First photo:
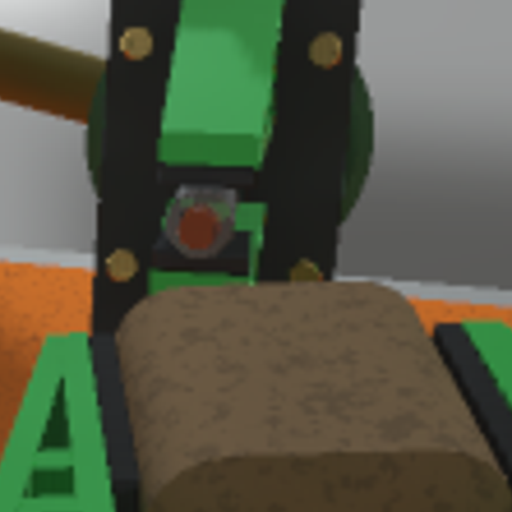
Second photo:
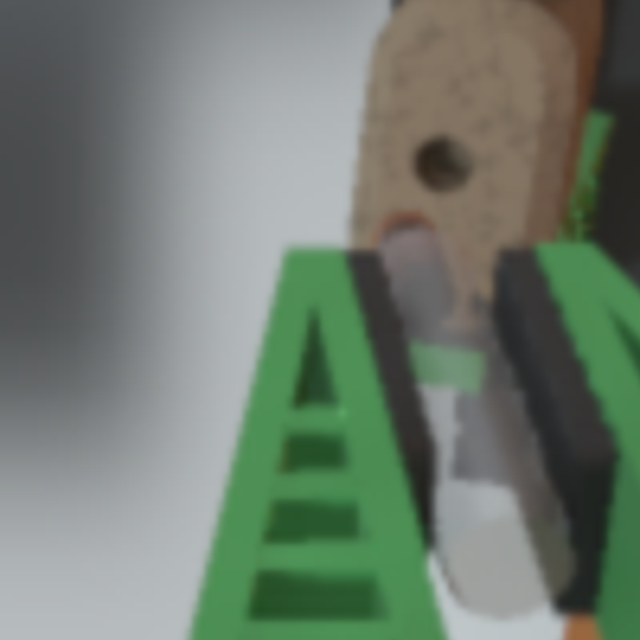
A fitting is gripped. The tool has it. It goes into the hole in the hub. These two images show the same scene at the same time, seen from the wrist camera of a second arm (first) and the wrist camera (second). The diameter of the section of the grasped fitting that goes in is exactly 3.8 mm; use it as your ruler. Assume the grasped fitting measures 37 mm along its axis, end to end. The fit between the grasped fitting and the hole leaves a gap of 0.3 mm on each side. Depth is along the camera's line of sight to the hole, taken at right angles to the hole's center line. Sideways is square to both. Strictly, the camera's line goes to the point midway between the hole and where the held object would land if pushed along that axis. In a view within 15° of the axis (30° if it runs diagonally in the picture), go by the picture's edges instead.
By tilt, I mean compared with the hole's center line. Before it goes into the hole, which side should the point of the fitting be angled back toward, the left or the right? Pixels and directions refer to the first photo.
It should be angled back toward the right.
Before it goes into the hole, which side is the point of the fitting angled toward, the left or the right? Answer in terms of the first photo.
It's angled toward the left.
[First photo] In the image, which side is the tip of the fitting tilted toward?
Left
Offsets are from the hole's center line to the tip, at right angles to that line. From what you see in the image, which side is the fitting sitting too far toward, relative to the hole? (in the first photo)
The left
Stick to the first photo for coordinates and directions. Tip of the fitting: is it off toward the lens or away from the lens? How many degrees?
Toward the lens, 19°
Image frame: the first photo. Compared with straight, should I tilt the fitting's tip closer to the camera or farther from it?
Farther from the camera.
